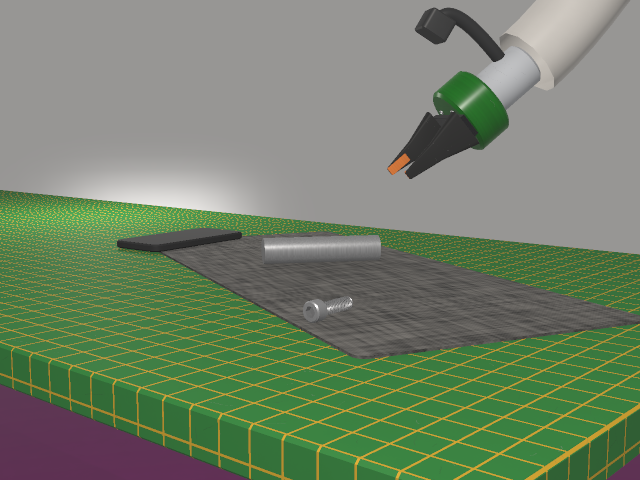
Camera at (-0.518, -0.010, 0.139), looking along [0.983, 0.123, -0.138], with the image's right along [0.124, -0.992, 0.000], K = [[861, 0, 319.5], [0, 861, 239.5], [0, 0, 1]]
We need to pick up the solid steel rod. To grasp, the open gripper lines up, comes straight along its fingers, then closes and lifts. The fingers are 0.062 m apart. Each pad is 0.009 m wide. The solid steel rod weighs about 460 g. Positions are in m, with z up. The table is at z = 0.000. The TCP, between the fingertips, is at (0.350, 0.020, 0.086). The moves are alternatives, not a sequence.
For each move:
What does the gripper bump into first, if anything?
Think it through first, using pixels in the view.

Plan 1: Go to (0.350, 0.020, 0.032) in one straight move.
Path of the gripper's tip: (398, 173) to (397, 227)
Height above the table: 0.086 m to 0.032 m
Nothing is in the way.
Answer: Nothing

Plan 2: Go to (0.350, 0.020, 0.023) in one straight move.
Path of the gripper's tip: (398, 173) to (397, 236)
Height above the table: 0.086 m to 0.023 m
Nothing is in the way.
Answer: Nothing
